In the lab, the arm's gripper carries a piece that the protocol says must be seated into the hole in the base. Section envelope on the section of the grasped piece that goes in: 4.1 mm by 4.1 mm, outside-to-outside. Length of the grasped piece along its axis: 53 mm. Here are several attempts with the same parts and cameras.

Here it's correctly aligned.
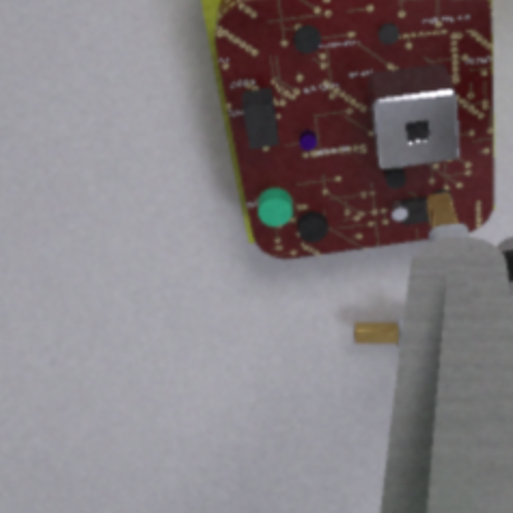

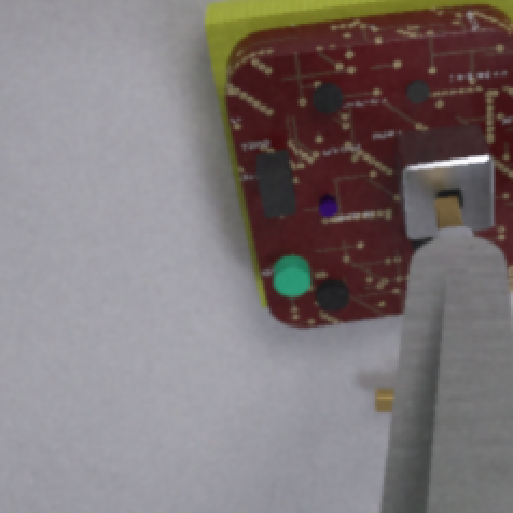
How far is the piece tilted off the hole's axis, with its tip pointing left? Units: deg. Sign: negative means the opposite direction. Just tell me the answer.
-3
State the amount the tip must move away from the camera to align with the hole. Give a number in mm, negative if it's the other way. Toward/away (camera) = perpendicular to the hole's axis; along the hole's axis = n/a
0.6
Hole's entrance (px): [450, 200]
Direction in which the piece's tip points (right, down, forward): [-0.13, -0.62, 0.77]

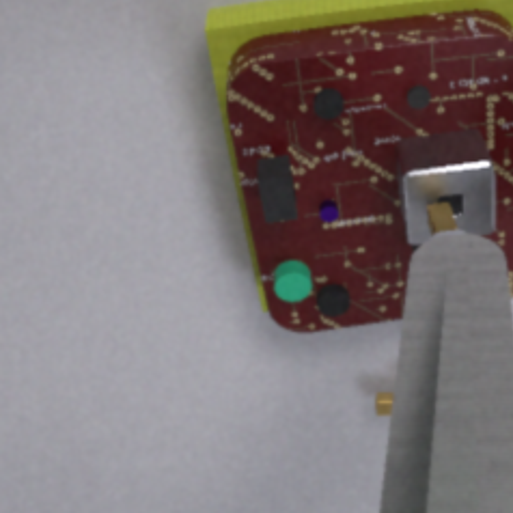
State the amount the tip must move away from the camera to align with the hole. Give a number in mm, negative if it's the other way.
0.6
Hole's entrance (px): [450, 205]
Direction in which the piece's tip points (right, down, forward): [-0.19, -0.59, 0.78]

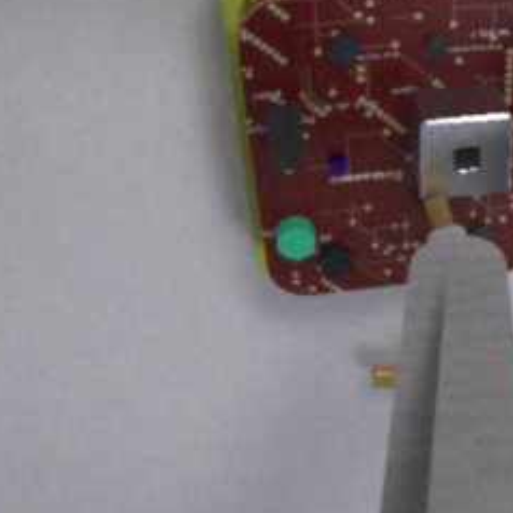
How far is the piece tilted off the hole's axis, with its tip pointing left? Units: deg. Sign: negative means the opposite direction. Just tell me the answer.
1
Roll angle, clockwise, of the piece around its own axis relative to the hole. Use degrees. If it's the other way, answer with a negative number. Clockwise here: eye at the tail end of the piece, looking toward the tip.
-11
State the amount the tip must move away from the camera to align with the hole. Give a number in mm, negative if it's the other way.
-7.0
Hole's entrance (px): [467, 158]
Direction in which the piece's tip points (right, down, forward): [-0.21, -0.62, 0.76]

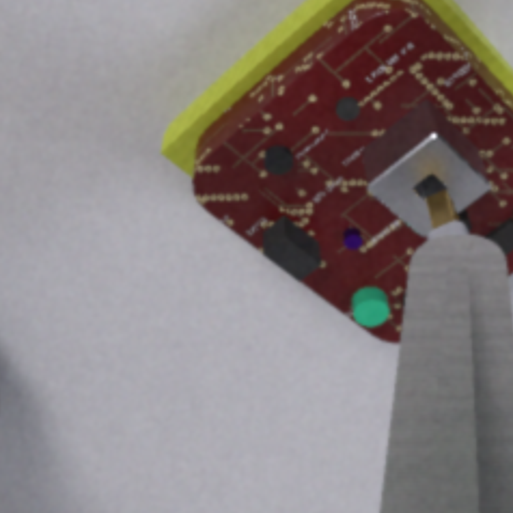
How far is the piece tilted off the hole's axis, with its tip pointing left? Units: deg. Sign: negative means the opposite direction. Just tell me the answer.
0
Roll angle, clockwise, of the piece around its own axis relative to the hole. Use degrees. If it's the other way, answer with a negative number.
16
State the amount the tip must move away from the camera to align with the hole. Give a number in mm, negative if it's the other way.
-3.0
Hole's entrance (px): [430, 188]
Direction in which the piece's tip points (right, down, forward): [-0.17, -0.65, 0.74]

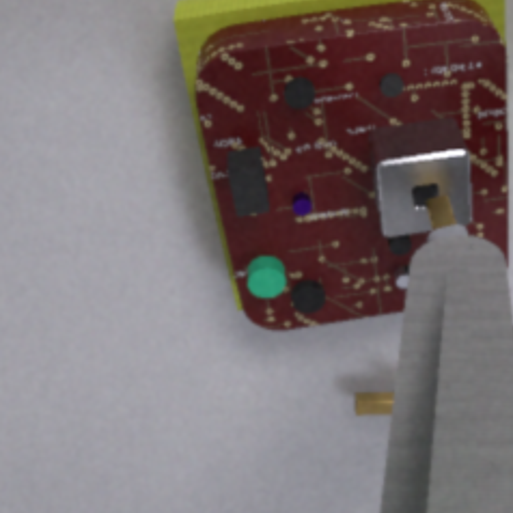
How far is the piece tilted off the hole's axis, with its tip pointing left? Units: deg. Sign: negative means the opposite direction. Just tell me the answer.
-1
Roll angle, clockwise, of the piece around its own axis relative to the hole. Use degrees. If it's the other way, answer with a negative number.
-8
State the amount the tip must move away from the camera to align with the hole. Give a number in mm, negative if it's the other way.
-2.8
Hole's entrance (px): [425, 195]
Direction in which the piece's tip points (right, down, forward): [-0.19, -0.63, 0.76]
